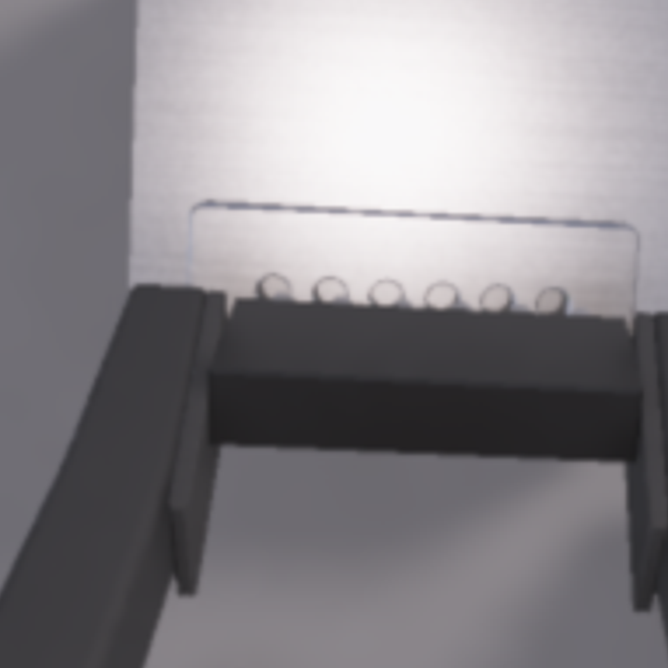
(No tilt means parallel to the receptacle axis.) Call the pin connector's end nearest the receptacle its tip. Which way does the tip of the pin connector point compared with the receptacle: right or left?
Right
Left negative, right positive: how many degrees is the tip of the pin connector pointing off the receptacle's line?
2°
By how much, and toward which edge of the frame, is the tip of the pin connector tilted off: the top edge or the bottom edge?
14° toward the top edge
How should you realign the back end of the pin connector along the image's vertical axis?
Tilt it up
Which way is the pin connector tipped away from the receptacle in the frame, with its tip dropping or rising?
rising
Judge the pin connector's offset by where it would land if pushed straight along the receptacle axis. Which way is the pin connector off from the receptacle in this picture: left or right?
right
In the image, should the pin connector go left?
Yes
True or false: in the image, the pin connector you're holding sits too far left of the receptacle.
False
